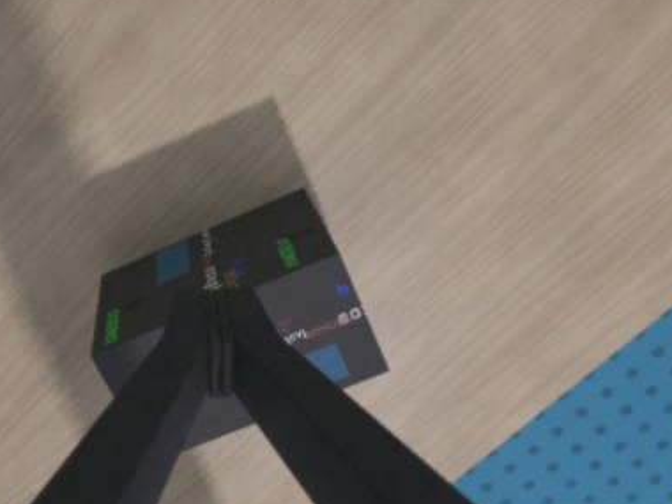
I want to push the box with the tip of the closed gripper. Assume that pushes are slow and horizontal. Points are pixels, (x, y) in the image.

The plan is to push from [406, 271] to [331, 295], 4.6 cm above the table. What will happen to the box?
It slides along with almost no turn.
